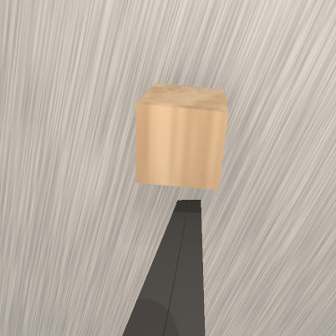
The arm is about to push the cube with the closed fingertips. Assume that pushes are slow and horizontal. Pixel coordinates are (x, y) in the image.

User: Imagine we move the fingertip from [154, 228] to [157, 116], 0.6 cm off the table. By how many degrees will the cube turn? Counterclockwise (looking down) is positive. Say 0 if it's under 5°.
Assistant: -58
